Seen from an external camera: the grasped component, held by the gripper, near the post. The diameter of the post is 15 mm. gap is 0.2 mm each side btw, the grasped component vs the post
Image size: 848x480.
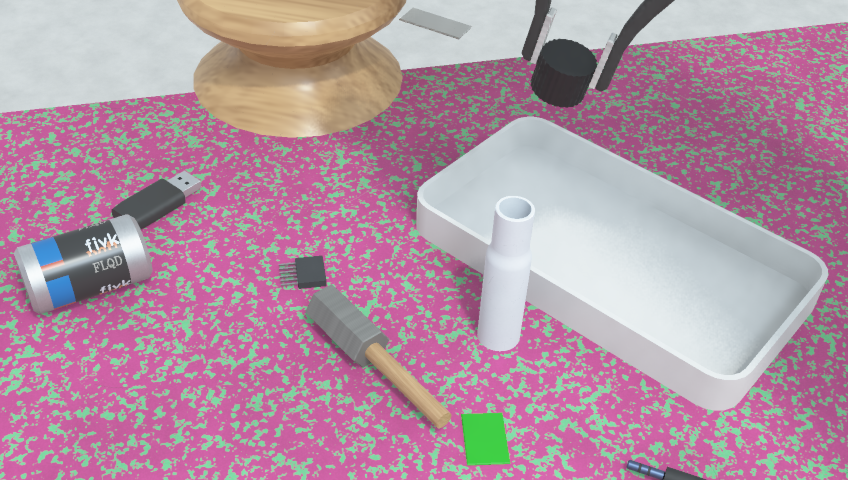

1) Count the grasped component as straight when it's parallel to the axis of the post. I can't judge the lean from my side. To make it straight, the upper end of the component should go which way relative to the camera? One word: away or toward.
away
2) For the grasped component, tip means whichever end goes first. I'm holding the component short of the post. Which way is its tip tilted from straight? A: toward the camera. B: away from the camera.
B
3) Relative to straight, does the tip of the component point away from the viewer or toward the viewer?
away
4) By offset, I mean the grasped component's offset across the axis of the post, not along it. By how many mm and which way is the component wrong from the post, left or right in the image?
9 mm right
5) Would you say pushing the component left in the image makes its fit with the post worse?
No
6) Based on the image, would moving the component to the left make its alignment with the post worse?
No
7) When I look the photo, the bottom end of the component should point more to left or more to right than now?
right
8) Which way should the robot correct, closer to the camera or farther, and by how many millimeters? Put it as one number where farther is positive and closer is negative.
-9 mm
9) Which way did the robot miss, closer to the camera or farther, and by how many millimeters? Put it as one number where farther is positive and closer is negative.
+9 mm
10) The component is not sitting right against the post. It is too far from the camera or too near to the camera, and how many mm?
Too far from the camera, by 9 mm.
